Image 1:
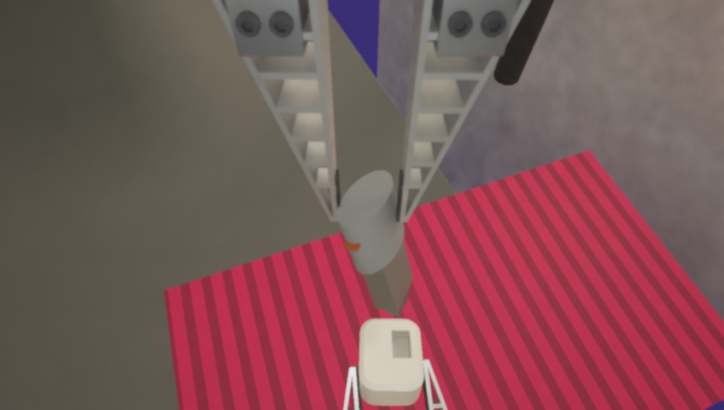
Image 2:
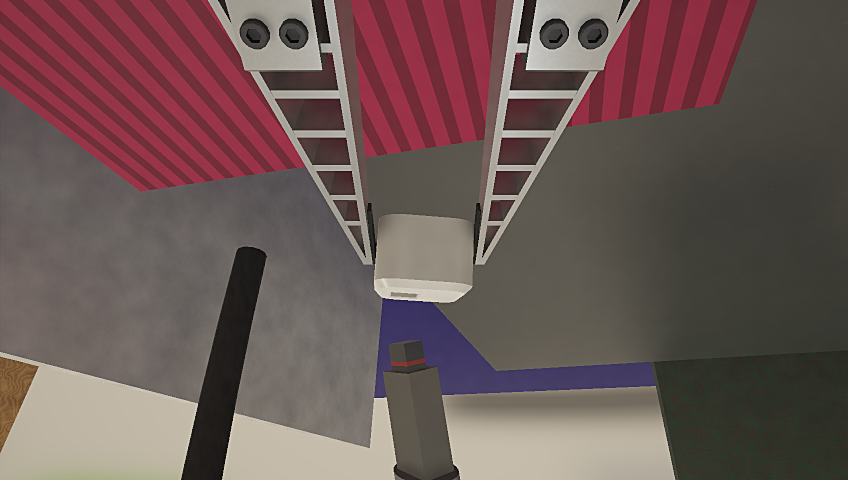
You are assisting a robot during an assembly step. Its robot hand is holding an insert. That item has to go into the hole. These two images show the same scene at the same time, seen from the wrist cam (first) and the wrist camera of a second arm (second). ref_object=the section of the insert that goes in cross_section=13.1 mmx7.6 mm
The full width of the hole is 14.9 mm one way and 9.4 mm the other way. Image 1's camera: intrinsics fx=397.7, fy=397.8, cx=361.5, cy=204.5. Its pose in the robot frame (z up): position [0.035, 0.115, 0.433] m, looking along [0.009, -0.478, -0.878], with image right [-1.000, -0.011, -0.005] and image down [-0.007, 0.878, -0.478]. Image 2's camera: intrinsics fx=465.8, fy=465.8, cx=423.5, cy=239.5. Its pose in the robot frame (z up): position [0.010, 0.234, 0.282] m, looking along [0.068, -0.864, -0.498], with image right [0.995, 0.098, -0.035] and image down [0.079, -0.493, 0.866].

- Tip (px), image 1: (398, 304)
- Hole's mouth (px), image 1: (401, 343)
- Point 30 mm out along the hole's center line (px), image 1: (405, 314)
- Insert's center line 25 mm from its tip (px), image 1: (388, 274)
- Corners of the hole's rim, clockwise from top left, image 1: (391, 329), (409, 330), (411, 357), (392, 357)
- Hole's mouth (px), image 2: (403, 295)
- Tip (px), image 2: (404, 342)
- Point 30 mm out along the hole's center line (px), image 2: (398, 383)
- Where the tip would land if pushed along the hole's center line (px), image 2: (407, 300)
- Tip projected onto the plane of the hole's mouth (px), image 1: (396, 320)
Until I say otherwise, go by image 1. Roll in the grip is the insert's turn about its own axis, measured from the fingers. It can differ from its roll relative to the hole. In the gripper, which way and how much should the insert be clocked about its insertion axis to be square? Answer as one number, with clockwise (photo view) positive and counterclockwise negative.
-25.1°
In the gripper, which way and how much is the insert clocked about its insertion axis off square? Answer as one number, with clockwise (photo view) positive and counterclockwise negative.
25.1°
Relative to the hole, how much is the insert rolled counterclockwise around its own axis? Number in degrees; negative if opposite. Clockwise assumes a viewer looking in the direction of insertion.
-24.5
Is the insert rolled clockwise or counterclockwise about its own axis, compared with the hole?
Clockwise
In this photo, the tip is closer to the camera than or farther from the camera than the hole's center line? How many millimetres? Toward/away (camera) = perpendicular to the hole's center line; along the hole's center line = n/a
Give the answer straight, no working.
13 mm farther
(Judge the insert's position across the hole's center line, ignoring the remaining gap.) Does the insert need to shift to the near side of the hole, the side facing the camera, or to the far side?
near
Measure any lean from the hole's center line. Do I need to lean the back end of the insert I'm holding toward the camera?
Yes.
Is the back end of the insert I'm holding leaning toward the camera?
No.
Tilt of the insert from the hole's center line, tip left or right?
Right
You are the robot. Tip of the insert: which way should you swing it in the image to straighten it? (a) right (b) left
b
